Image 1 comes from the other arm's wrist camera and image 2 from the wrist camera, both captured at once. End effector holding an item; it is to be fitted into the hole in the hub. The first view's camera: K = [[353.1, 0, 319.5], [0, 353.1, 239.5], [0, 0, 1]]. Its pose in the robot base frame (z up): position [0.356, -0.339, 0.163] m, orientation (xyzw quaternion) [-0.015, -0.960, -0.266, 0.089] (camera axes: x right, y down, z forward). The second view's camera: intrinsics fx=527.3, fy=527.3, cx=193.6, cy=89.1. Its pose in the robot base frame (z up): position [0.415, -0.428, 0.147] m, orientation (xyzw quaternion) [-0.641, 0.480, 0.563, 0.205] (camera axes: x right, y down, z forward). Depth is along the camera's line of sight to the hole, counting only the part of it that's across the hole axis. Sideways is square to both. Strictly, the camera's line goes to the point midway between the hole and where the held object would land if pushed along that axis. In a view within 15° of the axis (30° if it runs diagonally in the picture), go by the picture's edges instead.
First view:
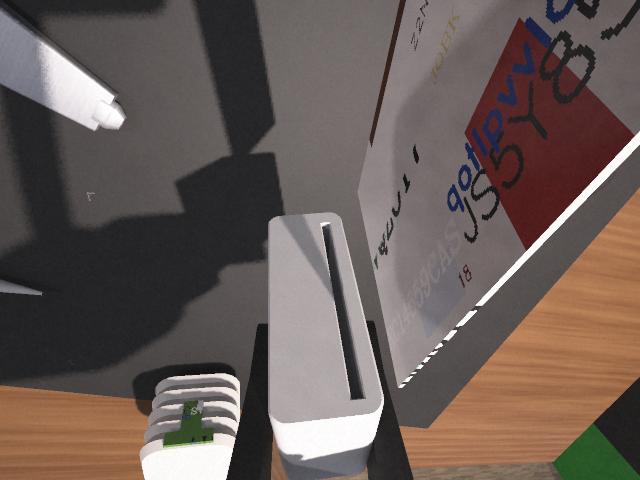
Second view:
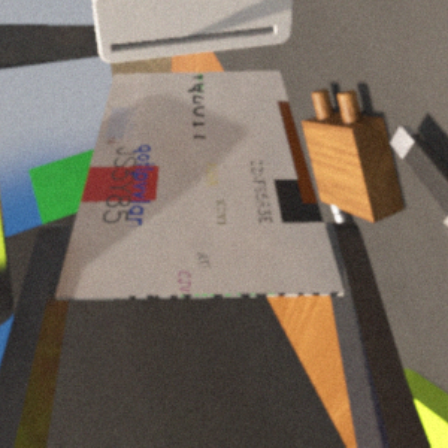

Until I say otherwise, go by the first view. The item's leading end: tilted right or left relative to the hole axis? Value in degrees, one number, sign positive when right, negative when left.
-6
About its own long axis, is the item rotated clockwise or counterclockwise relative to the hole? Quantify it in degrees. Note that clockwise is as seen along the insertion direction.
clockwise, 1 degree
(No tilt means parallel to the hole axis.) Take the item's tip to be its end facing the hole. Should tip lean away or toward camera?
toward
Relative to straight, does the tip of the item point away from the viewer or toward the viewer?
away
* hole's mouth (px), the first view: [338, 291]
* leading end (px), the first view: [375, 272]
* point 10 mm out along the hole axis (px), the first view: [339, 264]
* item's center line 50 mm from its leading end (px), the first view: [450, 73]
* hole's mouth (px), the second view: [195, 38]
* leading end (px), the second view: [196, 73]
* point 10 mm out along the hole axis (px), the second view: [201, 50]
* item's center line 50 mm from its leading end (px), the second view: [197, 172]
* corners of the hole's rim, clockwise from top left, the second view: [110, 44], [275, 26], [275, 33], [111, 51]
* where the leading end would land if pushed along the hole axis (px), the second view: [192, 63]
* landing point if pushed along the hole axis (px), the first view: [372, 292]
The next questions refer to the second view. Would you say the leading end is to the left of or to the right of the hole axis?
left
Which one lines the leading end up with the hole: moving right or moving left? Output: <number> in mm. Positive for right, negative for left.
5
